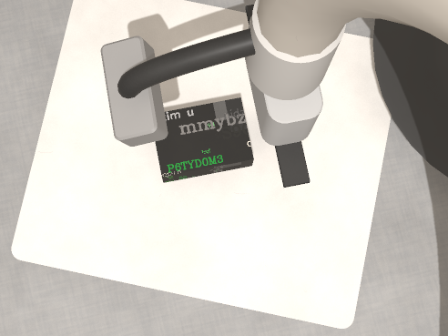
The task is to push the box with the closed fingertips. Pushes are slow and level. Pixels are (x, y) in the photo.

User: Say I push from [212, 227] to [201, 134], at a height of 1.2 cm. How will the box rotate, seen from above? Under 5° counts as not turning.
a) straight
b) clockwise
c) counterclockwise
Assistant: a
